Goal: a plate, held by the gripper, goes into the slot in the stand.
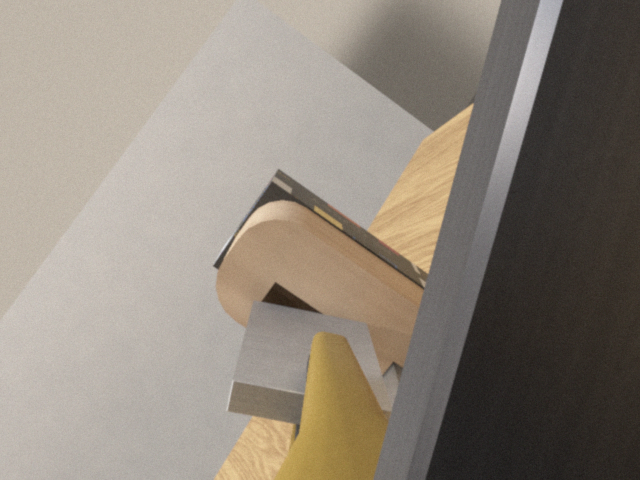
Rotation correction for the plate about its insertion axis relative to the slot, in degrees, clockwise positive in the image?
+23
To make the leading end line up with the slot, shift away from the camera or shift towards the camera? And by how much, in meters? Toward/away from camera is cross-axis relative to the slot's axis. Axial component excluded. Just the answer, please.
away, 0.001 m
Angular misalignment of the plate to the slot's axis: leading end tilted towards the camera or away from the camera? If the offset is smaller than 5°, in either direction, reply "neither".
neither
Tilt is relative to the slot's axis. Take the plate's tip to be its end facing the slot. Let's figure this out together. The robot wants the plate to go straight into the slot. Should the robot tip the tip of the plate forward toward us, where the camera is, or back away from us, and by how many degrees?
Forward toward us, 2 degrees.
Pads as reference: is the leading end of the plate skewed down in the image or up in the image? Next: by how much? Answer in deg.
down, 2°
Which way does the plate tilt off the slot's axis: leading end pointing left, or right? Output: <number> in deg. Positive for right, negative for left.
-1
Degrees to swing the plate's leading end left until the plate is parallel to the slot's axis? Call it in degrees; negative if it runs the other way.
-1
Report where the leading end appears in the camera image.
(307, 322)
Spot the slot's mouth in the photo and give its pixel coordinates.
(316, 326)
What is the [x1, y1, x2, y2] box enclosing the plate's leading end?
[248, 300, 366, 345]
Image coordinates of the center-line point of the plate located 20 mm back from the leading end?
(308, 352)
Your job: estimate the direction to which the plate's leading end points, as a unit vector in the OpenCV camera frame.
[-0.03, -0.19, 0.98]
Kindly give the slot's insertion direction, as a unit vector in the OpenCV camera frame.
[0.00, -0.23, 0.97]
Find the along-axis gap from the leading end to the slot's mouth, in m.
0.002 m
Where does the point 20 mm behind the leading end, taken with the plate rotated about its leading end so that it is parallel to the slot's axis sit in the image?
(306, 356)
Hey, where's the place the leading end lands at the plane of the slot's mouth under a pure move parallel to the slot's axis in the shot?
(307, 320)
